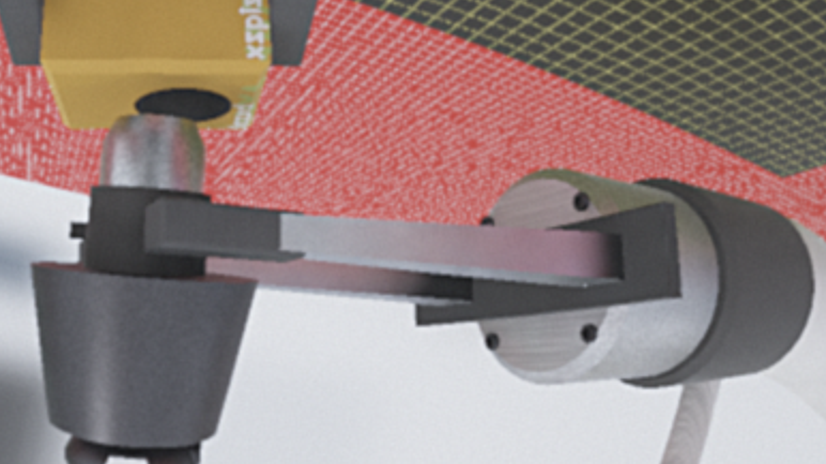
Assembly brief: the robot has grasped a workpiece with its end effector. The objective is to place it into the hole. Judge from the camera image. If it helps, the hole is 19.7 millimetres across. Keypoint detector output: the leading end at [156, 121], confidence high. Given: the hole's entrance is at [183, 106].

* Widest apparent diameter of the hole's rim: 99 px
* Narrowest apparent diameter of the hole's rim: 36 px
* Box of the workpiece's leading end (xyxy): [116, 114, 196, 127]
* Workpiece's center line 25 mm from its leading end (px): [145, 258]
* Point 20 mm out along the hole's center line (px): [183, 204]
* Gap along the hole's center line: 7 mm
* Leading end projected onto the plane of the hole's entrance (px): [156, 84]
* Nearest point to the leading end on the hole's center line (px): [183, 141]
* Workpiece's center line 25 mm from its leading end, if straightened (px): [155, 257]
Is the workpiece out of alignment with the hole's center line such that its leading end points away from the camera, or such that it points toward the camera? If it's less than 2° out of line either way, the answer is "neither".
Toward
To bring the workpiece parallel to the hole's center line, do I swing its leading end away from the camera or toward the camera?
Away
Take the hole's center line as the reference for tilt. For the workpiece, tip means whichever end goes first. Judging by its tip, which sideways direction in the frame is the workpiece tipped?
Right
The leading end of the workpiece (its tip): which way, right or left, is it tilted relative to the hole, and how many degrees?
Right, 4°
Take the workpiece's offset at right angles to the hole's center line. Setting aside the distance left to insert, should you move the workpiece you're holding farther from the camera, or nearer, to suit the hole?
Farther
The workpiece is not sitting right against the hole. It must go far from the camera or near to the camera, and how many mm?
Far from the camera, by 11 mm.
